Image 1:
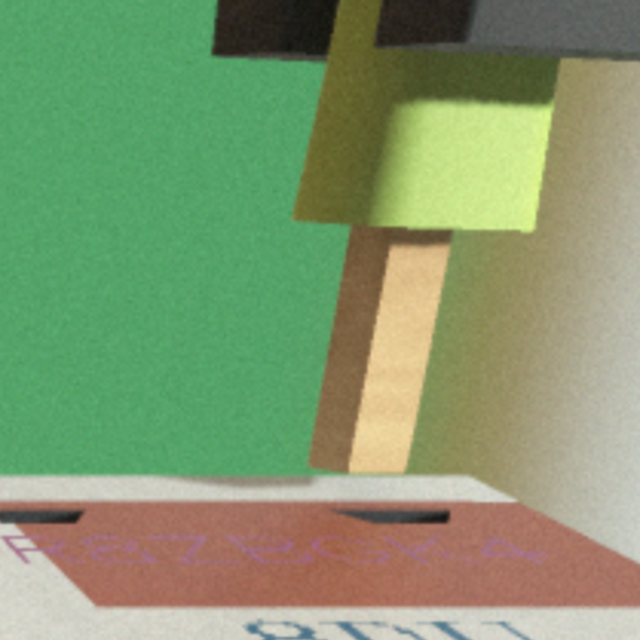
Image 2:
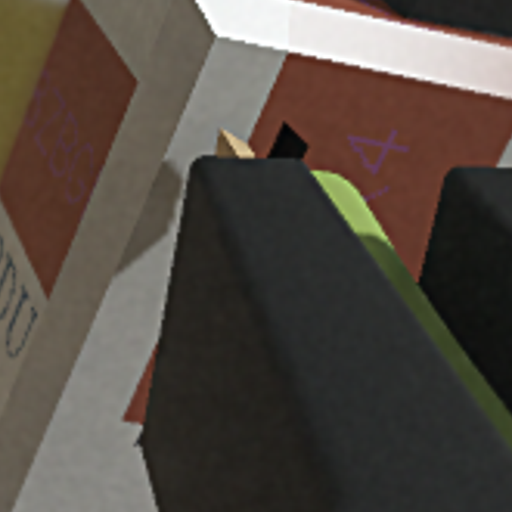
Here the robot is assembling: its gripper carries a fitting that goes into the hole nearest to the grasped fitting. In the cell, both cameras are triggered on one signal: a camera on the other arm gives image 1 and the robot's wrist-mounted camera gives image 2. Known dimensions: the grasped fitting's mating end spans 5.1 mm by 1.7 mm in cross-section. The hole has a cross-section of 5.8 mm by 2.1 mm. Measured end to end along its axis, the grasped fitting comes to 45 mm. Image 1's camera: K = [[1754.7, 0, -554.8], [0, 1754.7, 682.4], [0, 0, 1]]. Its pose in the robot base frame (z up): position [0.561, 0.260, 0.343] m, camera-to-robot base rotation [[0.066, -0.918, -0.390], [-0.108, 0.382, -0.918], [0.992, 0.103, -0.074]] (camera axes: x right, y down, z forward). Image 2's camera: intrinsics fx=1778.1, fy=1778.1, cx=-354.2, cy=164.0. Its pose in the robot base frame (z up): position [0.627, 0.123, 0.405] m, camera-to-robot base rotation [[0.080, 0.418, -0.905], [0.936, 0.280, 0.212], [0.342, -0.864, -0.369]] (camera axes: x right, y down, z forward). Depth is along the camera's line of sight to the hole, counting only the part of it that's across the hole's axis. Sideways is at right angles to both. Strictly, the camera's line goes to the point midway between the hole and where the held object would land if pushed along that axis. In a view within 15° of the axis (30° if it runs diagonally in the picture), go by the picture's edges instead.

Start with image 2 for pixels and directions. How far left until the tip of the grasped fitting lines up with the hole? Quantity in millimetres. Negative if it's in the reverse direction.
-2

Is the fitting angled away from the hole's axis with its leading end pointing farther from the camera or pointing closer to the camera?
Farther

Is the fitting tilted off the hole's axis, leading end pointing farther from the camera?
Yes

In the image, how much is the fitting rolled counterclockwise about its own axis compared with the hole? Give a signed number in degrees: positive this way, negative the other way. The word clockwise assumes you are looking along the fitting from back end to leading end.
+12

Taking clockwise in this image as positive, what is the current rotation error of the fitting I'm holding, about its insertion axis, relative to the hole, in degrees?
-12°

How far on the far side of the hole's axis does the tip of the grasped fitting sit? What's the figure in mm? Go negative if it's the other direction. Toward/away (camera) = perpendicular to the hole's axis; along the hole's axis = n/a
-3

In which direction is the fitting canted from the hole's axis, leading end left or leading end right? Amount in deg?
Right, 2 degrees

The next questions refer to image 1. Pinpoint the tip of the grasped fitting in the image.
(364, 470)

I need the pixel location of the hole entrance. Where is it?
(400, 517)

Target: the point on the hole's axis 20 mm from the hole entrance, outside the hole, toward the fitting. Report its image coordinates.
(500, 61)

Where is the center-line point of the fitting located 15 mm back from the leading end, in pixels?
(426, 145)

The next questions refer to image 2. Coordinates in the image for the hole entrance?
(280, 168)

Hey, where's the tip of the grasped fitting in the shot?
(226, 168)

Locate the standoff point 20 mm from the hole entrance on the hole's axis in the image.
(439, 373)

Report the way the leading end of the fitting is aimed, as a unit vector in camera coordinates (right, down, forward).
[0.02, -0.43, 0.90]

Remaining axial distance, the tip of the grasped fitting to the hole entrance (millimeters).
1 mm

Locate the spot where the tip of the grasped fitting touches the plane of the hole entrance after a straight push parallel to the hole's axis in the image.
(219, 158)

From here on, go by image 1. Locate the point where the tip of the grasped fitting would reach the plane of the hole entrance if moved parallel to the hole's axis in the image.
(359, 494)

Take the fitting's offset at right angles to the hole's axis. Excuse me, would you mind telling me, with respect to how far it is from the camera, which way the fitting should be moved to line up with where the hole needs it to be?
Nearer the camera

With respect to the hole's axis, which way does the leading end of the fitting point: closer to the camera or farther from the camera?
Closer
